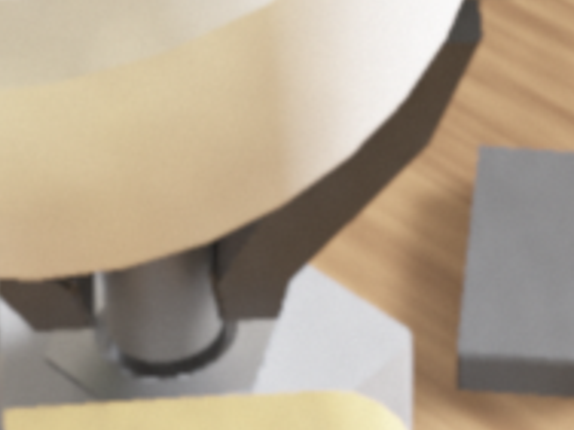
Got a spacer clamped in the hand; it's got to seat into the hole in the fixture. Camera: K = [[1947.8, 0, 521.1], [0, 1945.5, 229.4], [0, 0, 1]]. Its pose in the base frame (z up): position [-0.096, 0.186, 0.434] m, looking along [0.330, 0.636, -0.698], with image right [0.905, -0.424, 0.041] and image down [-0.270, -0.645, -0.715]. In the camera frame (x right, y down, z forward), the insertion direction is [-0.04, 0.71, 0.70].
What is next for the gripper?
It's lined up and straight, so push it straight in.
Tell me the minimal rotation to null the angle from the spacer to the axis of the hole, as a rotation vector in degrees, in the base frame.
[0, 0, 0]
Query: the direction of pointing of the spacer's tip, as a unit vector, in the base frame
[0.00, 0.00, -1.00]
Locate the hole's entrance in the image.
[166, 326]
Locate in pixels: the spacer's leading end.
[165, 318]
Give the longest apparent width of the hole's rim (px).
119 px
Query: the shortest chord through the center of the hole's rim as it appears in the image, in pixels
85 px
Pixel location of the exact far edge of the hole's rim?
[161, 284]
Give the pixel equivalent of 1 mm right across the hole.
7.3
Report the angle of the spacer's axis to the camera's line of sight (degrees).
43.5°
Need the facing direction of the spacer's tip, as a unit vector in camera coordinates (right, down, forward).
[-0.04, 0.71, 0.70]
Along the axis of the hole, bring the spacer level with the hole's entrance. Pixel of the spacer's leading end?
[166, 326]
